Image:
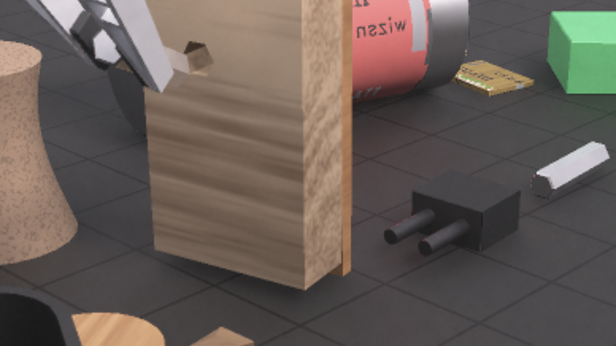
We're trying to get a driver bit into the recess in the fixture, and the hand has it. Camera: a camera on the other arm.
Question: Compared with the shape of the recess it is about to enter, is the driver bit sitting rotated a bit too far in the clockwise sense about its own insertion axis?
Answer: Yes
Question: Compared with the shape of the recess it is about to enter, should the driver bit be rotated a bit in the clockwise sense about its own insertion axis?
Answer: No
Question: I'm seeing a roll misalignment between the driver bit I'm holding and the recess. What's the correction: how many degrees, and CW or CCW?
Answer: 9° CCW
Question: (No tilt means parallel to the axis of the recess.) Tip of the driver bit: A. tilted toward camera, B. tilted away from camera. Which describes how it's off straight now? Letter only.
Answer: B
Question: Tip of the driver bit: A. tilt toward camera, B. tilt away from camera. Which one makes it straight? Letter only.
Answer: A
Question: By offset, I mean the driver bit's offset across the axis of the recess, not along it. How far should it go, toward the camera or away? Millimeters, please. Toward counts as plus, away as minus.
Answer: -3.5 mm
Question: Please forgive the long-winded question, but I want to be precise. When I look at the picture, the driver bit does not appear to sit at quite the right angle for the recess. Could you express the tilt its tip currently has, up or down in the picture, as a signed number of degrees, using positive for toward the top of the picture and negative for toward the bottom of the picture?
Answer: -16°
